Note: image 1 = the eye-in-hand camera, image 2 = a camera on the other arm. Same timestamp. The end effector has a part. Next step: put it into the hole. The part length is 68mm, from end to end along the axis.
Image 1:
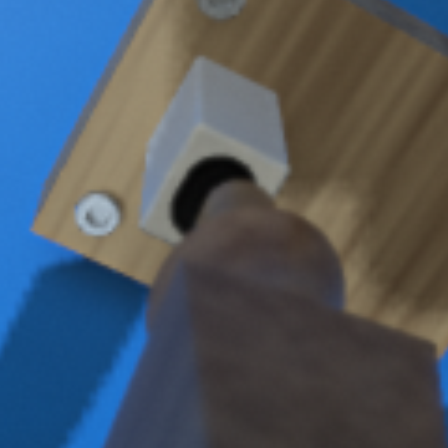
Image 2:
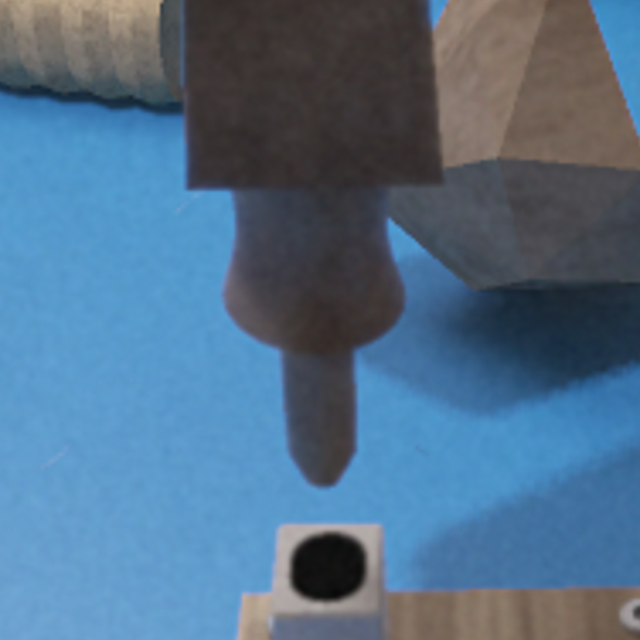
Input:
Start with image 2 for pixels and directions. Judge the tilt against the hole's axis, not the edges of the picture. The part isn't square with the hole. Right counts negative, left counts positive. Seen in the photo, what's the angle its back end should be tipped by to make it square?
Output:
2°
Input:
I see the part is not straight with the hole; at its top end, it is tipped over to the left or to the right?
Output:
It is tipped to the right.
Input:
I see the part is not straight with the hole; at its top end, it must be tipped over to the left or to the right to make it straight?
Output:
It must be tipped to the left.
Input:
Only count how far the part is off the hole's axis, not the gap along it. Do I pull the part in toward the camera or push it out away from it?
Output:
Pull it in toward the camera, 3 mm.
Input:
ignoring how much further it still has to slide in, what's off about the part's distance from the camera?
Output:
it's too far
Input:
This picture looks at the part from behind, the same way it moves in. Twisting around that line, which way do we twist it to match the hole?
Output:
Clockwise.
